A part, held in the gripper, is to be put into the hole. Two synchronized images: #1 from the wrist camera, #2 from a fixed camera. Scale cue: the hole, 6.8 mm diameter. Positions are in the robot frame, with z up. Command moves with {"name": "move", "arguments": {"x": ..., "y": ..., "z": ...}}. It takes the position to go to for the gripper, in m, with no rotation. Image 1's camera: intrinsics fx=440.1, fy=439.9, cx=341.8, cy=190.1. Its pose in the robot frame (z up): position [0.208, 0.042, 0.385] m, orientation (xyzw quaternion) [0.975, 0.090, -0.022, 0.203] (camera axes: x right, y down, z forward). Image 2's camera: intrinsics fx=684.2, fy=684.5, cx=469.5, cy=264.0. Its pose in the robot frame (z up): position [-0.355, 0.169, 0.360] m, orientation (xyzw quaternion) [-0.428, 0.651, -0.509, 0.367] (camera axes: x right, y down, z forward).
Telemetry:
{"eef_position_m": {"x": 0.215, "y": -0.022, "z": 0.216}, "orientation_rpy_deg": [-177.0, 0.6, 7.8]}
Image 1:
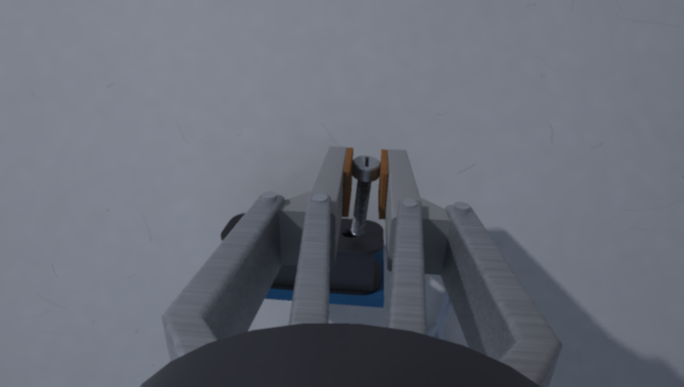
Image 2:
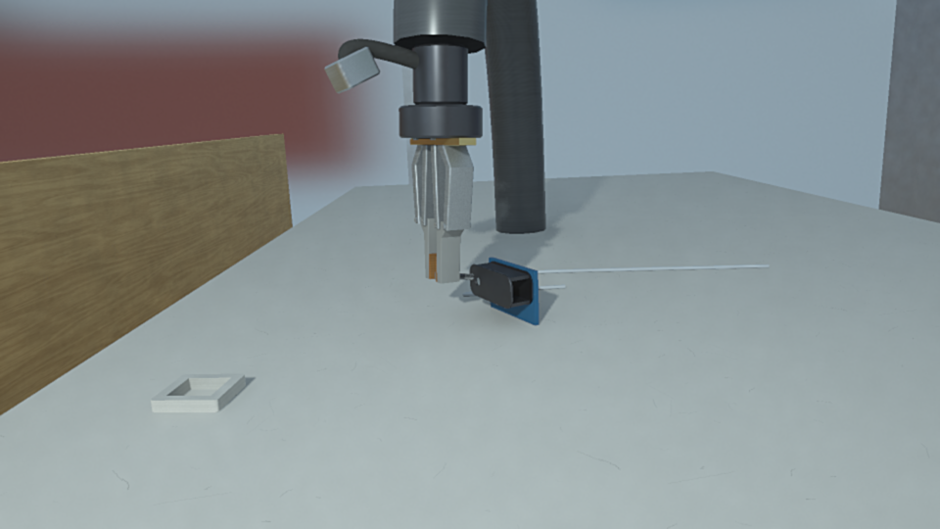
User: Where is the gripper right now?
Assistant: {"x": 0.215, "y": -0.022, "z": 0.216}
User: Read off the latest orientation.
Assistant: [-177.0, 0.6, 7.8]
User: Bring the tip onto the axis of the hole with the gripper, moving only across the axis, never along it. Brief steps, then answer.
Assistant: Now at {"x": 0.215, "y": -0.022, "z": 0.216}
Move by {"x": -0.003, "y": 0.000, "z": -0.004}
x: 0.215 - 0.003 = 0.212
y: -0.022 + 0.000 = -0.022
z: 0.216 - 0.004 = 0.212
=> {"name": "move", "arguments": {"x": 0.212, "y": -0.022, "z": 0.212}}
